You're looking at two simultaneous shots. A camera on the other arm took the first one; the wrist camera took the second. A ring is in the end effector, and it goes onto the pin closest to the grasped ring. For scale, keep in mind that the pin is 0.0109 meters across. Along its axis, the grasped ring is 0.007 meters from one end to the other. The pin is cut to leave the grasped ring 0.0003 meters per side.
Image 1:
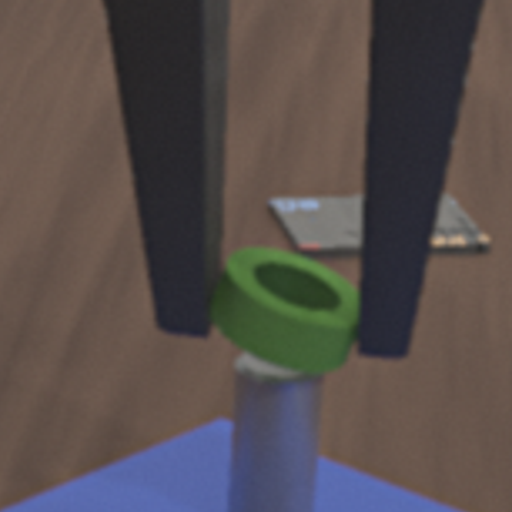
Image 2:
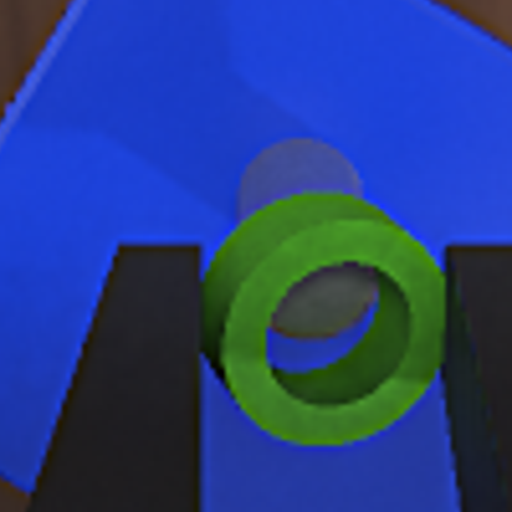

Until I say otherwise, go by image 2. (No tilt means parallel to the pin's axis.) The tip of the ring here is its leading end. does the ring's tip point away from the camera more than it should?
no
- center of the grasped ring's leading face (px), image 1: (277, 334)
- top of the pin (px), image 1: (280, 360)
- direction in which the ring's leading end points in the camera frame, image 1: [-0.33, 0.83, 0.46]
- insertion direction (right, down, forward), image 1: [-0.04, 0.91, 0.41]
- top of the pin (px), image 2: (311, 279)
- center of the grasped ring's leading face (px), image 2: (308, 301)
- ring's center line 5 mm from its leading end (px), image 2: (331, 326)
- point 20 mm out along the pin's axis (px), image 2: (326, 377)
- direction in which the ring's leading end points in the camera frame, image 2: [-0.32, -0.32, 0.89]
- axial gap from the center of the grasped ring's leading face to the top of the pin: 3.6 mm
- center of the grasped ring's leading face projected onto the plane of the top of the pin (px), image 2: (305, 285)
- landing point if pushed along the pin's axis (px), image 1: (276, 362)
